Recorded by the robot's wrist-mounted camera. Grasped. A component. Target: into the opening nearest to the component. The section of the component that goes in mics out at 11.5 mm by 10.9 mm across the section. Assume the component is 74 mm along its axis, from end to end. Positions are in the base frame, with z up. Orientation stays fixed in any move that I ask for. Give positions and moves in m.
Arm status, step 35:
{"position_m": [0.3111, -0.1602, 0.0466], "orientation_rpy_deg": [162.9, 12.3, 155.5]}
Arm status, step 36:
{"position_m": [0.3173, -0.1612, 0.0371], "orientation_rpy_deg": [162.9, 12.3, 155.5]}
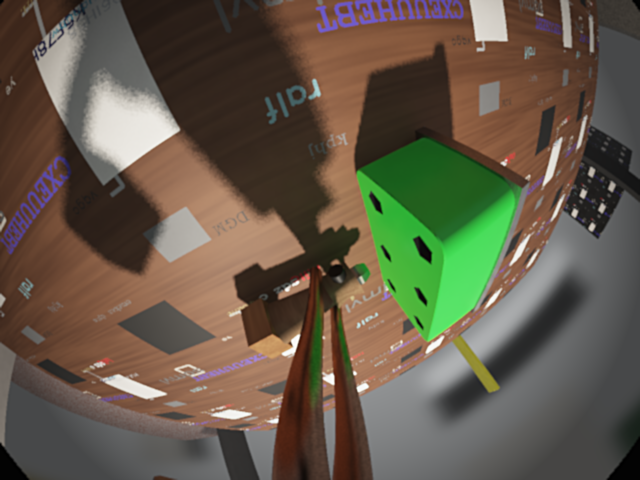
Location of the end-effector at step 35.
[0.3111, -0.1602, 0.0466]
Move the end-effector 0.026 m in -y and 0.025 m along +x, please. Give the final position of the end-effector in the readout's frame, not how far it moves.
[0.3423, -0.1872, 0.0371]
